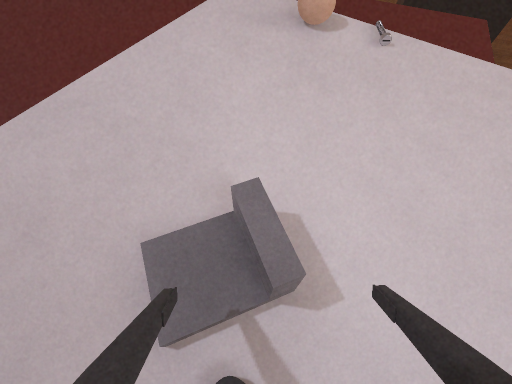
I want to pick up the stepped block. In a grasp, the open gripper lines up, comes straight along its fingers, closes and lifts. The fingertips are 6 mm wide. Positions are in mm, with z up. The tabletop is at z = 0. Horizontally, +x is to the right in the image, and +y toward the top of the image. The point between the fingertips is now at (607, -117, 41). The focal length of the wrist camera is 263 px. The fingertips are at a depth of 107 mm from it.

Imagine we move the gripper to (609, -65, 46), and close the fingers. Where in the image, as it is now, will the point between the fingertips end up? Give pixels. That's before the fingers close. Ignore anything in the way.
(277, 178)

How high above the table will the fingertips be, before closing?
46 mm

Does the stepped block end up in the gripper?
No.

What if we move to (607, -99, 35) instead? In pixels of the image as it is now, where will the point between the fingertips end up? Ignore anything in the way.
(272, 254)

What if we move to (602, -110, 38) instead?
(262, 276)
